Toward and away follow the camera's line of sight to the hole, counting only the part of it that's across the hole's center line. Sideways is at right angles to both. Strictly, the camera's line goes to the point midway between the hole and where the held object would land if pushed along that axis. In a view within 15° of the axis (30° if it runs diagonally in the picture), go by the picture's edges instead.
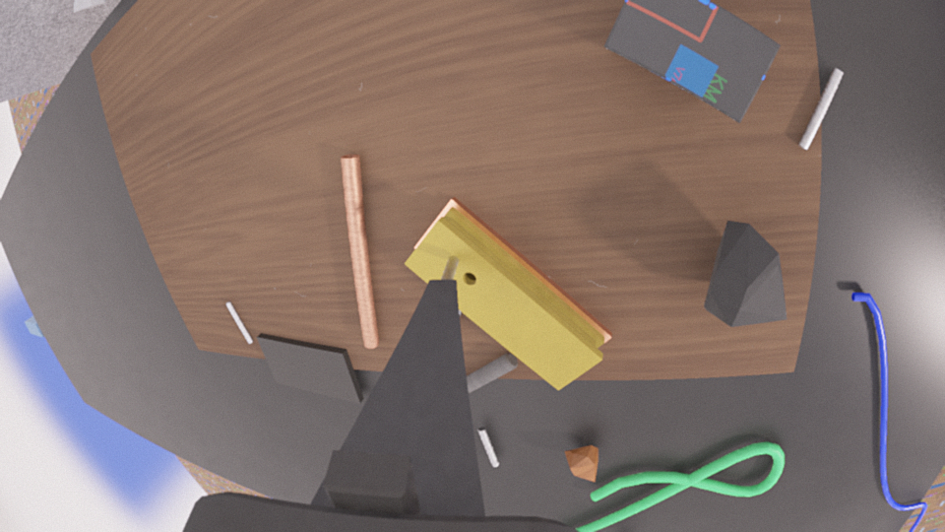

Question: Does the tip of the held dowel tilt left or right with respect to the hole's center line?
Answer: Left
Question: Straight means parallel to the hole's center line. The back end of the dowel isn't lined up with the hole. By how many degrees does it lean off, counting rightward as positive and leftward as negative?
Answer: +11°
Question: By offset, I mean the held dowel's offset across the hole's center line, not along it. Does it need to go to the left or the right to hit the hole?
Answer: right
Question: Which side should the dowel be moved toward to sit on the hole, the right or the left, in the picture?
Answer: right
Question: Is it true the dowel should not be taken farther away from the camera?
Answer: No
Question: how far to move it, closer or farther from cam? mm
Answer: farther, 4.3 mm
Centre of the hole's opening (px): (469, 278)
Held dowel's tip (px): (453, 259)
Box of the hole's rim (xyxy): [462, 272, 476, 285]
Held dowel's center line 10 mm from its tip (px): (448, 274)
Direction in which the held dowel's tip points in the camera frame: [0.16, -0.57, 0.81]
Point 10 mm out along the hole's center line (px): (461, 290)
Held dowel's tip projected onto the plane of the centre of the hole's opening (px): (455, 257)
